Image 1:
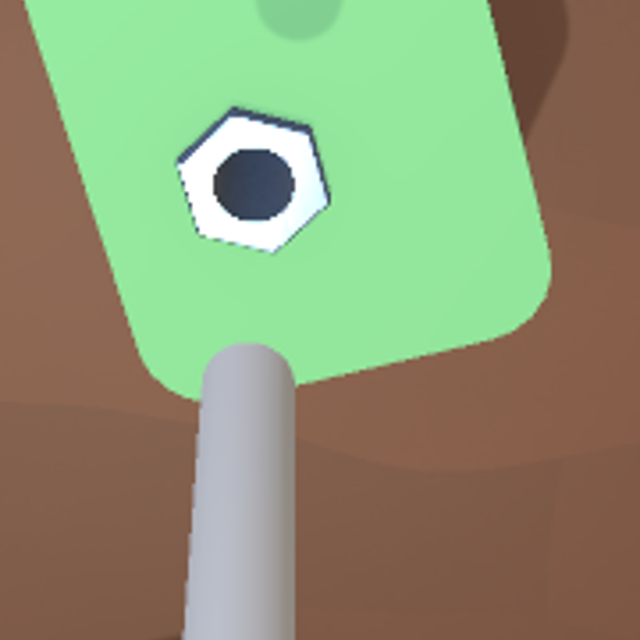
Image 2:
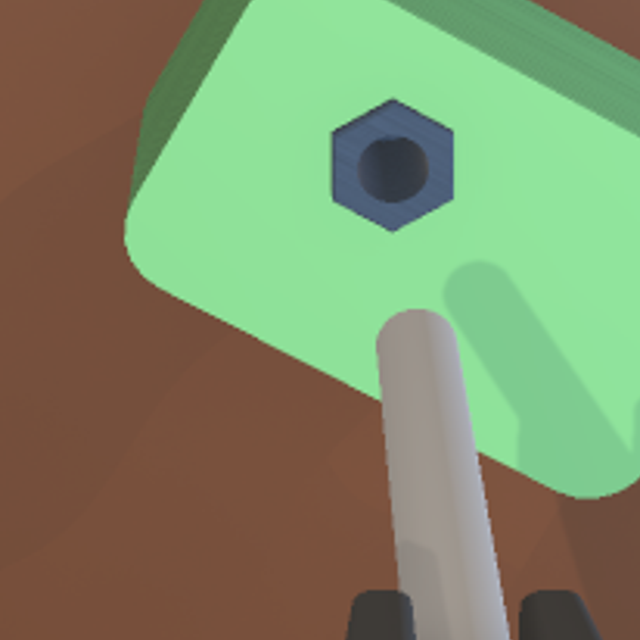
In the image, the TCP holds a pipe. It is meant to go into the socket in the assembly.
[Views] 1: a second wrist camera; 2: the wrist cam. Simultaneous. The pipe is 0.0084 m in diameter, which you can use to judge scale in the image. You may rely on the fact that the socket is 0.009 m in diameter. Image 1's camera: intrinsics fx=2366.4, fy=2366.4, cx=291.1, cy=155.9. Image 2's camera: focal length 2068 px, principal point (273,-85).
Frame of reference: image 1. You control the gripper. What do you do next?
It's lined up and straight, so slide it straight in.
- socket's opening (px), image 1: (253,185)
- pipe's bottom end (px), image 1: (248,383)
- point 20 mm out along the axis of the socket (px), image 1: (250,263)
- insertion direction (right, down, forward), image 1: [0.00, -0.39, 0.92]
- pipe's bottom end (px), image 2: (416,345)
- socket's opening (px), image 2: (393,169)
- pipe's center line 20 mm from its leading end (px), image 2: (430,447)
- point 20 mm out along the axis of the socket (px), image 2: (402,238)
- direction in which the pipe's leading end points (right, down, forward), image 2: [0.00, -0.28, 0.96]
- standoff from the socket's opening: 45.7 mm
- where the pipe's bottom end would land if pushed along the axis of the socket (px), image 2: (392,170)
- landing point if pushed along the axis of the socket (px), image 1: (255,184)
